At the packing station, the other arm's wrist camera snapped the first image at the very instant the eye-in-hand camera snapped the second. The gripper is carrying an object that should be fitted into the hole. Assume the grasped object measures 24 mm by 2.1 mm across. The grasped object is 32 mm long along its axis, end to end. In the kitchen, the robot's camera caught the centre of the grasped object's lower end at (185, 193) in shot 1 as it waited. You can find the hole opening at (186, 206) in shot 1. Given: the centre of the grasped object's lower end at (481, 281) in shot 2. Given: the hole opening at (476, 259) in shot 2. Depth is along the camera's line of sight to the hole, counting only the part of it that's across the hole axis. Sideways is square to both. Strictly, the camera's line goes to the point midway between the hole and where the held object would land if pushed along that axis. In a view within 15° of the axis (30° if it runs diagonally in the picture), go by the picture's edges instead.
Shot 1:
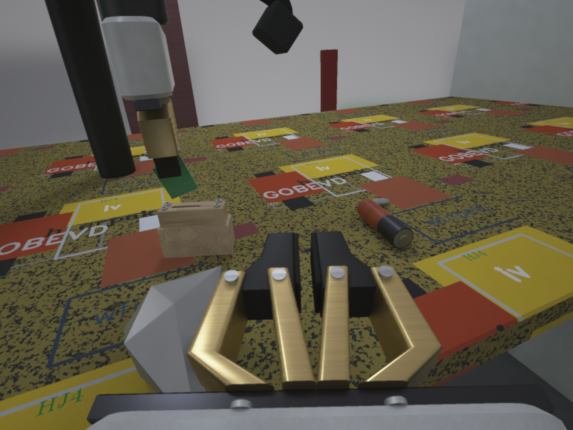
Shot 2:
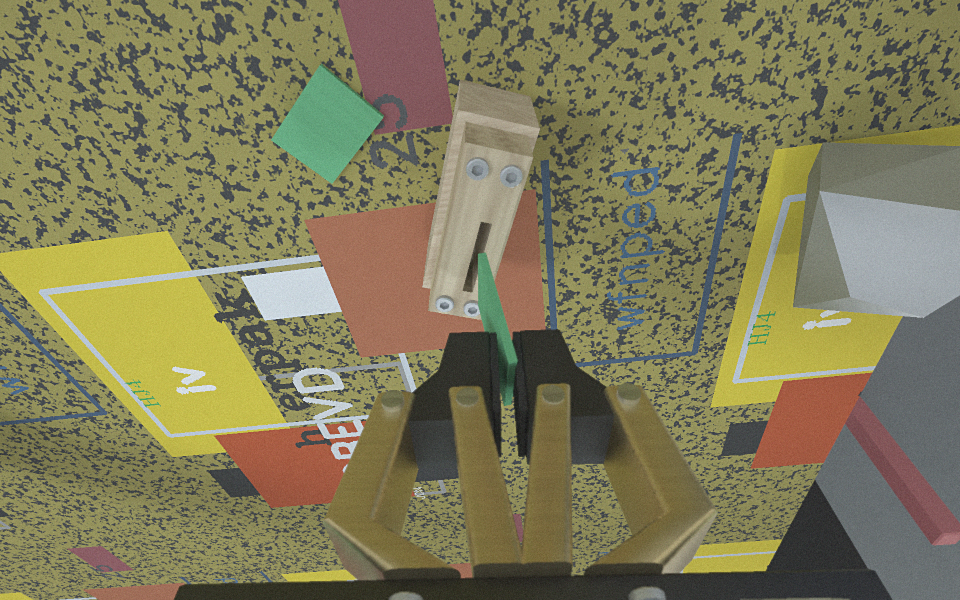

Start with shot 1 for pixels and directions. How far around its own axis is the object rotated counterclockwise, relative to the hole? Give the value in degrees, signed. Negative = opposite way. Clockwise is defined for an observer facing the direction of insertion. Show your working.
Across its leading end, its midline runs from (172, 198) to (198, 187)
Matched to the hole, that would run from (172, 196) to (198, 189)
So it's rolled about 15° counterclockwise
So: 15
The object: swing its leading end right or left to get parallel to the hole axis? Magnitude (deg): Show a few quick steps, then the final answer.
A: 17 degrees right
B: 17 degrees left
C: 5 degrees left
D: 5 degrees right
Leading end at (185, 193)
10 mm back along its center line: (179, 184)
If it were straight, that would be at (183, 182)
The difference has a component of 3.7 px left
At about 1.24 px/mm, that's 3.7 / 1.24 = 3.0 mm
Its back end leans asin(3.0 / 10) = 17° that way, so its leading end points right
So: B
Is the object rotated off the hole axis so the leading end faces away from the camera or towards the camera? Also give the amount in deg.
away, 10 degrees
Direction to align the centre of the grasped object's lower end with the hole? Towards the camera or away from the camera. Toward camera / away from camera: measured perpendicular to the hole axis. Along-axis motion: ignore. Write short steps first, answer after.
Shot 1: leading end at (185, 193), hole at (186, 206)
Shot 2: leading end at (481, 281), hole at (476, 259)
Let g be the gap along the axis, d the offset away from shot 1's camera, and s the offset to the right in shot 1
s ≈ 1.4 mm
In shot 1 it looks 11.4 mm out along the axis: 0.92 g + 0.38 d = 11.4
In shot 2 it looks 1.4 mm across the axis (right is positive): -1.0 d - 0.09 s = 1.4
Solving: g = 13.0 mm, d = -1.5 mm
So: away
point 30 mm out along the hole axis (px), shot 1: (179, 174)
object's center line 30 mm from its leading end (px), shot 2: (508, 378)
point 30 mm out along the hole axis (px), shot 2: (477, 326)
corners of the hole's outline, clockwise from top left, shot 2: (480, 221), (492, 223), (472, 292), (462, 290)
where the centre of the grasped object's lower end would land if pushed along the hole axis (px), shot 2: (481, 254)
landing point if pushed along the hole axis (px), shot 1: (188, 206)
